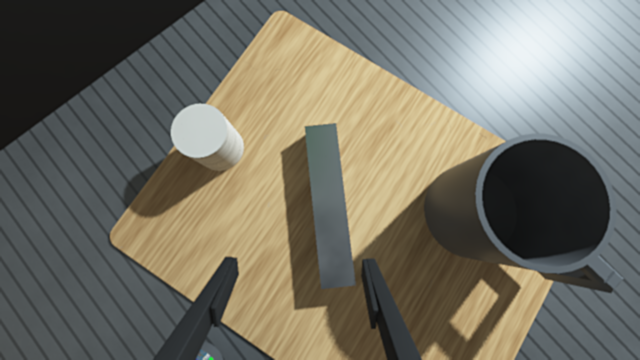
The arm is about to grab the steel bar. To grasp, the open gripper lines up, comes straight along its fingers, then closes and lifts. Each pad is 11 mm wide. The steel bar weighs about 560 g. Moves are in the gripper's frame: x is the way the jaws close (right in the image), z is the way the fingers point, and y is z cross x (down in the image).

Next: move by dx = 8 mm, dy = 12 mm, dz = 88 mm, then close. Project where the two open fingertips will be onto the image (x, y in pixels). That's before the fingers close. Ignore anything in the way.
(276, 211) and (357, 212)

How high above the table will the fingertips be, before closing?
11 mm

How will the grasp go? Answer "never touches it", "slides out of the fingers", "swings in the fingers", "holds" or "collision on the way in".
holds
